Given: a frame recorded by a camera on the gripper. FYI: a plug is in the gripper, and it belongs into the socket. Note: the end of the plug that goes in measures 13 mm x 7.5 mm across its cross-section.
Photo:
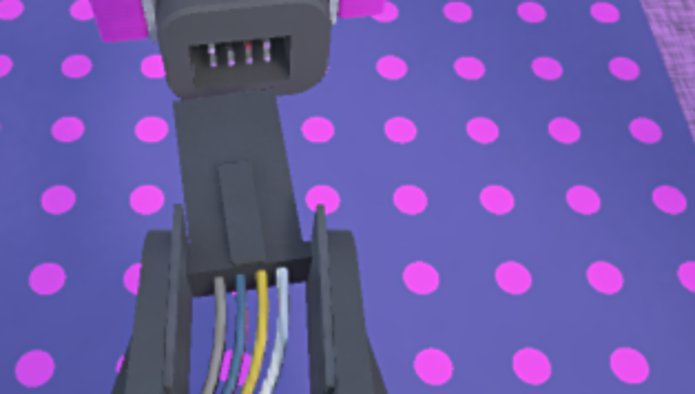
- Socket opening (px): (241, 63)
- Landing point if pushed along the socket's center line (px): (220, 70)
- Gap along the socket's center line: 7.1 mm
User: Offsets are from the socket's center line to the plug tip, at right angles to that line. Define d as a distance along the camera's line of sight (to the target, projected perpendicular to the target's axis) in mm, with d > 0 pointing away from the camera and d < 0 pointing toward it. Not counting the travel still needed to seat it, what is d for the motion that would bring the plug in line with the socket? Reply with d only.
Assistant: -0.9
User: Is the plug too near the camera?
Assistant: No
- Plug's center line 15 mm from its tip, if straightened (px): (234, 205)
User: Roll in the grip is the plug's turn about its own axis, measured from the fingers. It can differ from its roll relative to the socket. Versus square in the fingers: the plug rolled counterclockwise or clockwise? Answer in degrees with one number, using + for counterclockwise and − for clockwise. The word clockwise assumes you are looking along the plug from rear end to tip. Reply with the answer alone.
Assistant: 2
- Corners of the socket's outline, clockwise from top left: (187, 45), (290, 35), (290, 79), (195, 89)
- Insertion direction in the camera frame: [-0.09, -0.89, 0.46]
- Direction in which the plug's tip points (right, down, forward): [-0.14, -0.92, 0.36]
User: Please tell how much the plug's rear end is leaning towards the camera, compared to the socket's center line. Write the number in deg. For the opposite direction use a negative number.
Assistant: -6
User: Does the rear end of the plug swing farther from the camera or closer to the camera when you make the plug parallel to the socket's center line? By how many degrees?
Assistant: 6° closer
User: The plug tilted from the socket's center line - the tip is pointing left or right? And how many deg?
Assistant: 2° left
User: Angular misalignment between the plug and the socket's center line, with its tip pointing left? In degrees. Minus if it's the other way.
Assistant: 2
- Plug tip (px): (224, 110)
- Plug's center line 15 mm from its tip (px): (240, 211)
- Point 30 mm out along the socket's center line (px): (263, 256)
